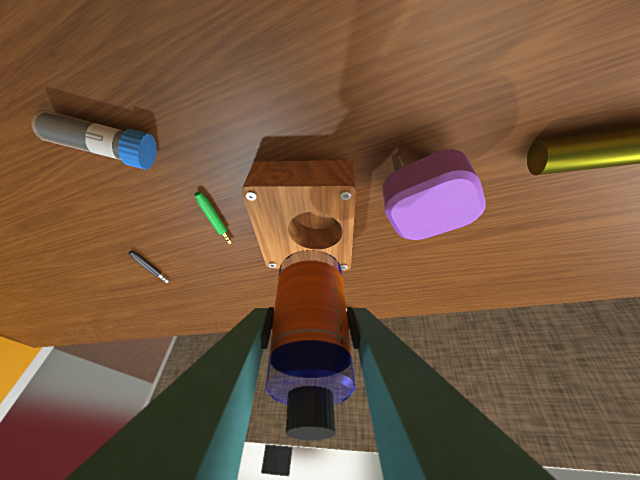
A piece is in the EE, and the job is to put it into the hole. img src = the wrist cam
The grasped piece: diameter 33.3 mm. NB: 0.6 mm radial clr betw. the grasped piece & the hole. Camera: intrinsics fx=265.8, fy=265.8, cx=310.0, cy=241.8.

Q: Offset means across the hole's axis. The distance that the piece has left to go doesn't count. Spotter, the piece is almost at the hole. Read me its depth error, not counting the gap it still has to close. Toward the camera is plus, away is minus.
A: +4.7 mm
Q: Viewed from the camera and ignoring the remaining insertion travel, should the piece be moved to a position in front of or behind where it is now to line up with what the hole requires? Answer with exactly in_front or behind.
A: behind
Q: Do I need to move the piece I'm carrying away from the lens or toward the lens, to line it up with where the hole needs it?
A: I need to move it away from the lens.
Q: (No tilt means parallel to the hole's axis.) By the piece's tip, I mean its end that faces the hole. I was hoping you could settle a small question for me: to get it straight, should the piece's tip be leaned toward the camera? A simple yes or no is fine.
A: Yes
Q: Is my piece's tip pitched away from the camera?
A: Yes.
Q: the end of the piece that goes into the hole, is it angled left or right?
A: left
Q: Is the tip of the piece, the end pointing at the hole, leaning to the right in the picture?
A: No
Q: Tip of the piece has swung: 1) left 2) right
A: 1
